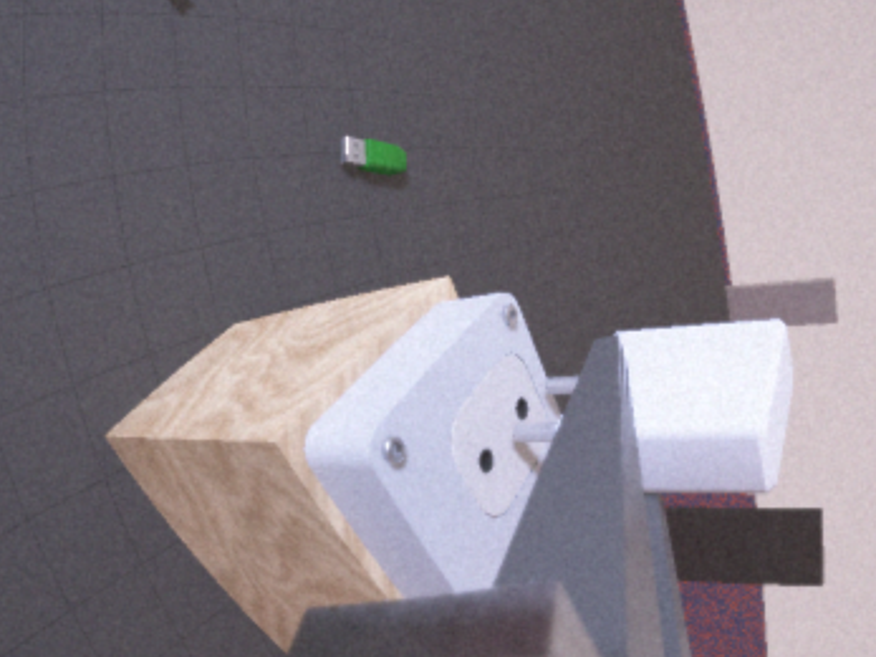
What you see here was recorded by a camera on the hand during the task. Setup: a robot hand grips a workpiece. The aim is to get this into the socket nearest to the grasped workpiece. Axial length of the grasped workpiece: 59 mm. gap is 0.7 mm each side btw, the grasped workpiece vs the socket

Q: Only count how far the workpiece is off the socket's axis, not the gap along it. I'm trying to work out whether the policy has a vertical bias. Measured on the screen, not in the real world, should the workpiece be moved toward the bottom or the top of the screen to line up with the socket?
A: Bottom
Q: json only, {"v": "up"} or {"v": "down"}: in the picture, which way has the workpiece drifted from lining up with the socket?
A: {"v": "up"}
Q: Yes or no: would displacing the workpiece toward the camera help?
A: Yes
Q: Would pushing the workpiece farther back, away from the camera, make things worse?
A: Yes
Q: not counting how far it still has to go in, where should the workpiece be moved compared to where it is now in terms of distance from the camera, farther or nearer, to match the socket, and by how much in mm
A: nearer, 8.8 mm
